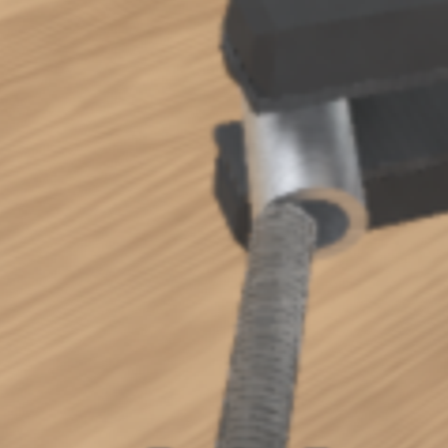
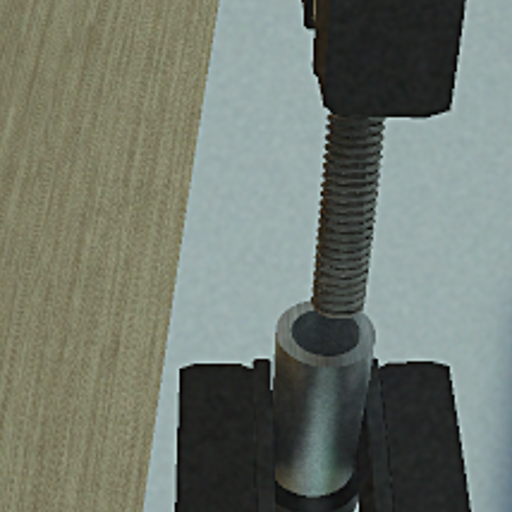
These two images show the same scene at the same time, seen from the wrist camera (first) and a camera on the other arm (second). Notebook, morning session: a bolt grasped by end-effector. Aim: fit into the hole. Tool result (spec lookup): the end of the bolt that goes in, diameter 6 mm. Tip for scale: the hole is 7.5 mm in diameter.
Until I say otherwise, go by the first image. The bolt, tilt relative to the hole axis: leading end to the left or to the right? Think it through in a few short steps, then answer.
Leading end at [284, 225]
20 mm back along its center line: [258, 401]
If it were straight, that would be at [304, 409]
The difference has a component of 44.7 px to the left
At about 12.04 px/mm, that's 44.7 / 12.04 = 3.7 mm
Its tail end leans asin(3.7 / 20) = 11° that way, so its leading end points to the right
Answer: Right

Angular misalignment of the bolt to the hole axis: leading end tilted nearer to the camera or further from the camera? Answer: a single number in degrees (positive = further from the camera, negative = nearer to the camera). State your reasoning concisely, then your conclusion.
If it were straight, the bolt would be seen about 50° from end-on
It's seen about 47° from end-on
Its tail end leans 50 - 47 = 3° nearer to the camera, so its leading end points further from the camera
Answer: 3

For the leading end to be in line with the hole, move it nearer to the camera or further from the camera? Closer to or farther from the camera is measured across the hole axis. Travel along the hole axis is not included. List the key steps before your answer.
The first image: leading end at [284, 225], hole at [310, 225]
The second image: leading end at [337, 306], hole at [326, 331]
Let g be the gap along the axis, d the offset away from the first image's camera, and s the offset to the right in the first image
s ≈ -2.4 mm
In the first image it looks -0.3 mm out along the axis: 0.77 g + 0.64 d + 0.01 s = -0.3
In the second image it looks 0.9 mm across the axis (right is positive): -0.94 d + 0.35 s = 0.9
Solving: g = 1.2 mm, d = -1.9 mm
Answer: Further

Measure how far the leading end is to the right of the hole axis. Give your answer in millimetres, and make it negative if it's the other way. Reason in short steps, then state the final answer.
Leading end at [284, 225], hole at [310, 225]
Gap along the axis ≈ 1.2 mm
Pushed straight in, it lands at [283, 215]
Its miss has a component of 25.7 px to the left
Scale that way ≈ 10.65 px/mm
Offset = 25.7 / 10.65 = 2.4 mm
Answer: -2.4
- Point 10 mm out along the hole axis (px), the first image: [321, 311]
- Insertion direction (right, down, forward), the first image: [0.02, -0.79, 0.61]
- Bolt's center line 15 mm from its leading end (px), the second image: [350, 177]
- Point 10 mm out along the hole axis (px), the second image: [333, 257]
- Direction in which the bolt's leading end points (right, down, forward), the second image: [-0.03, 0.90, 0.43]
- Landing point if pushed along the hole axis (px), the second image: [336, 315]
